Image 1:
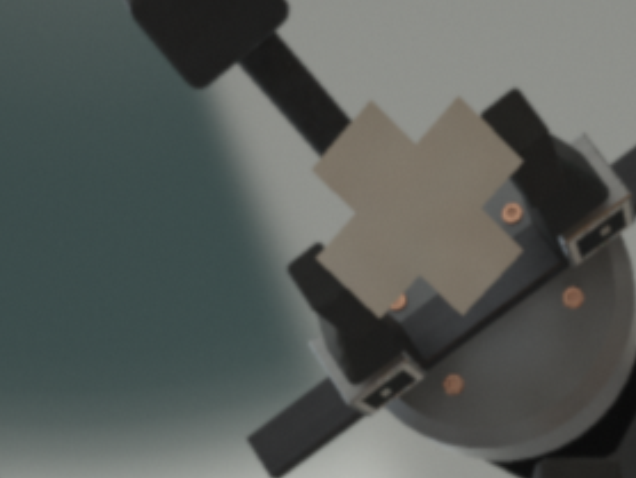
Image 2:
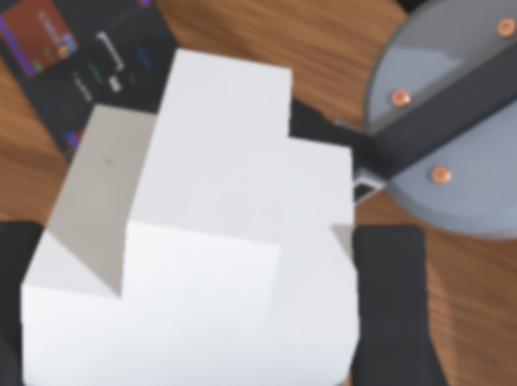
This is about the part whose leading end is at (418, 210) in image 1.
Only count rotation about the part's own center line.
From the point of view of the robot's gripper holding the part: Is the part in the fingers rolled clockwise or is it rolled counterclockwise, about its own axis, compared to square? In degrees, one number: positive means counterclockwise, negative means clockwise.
-10.5

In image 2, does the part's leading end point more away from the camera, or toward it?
Away

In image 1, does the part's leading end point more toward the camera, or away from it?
Toward

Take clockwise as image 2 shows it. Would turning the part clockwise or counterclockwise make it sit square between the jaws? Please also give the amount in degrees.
Counterclockwise, 10.5°
